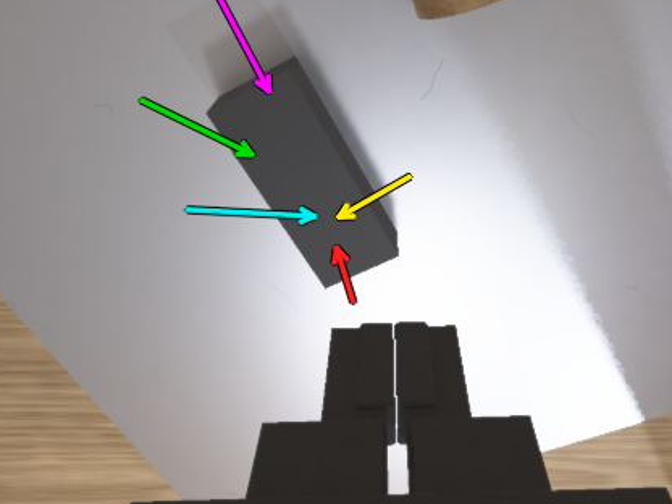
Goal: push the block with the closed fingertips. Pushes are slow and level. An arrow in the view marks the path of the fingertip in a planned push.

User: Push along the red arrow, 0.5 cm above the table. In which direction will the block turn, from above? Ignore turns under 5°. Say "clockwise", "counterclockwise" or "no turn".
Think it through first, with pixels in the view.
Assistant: The push goes from (353, 301) to (336, 248).
In the view, it goes mostly up.
The center of mass is at (311, 178). Projected to the push's height, it's at (312, 173).
The push's line passes through the center of mass.
Pushing up, through the center of mass, slides it with almost no turn.
Answer: no turn
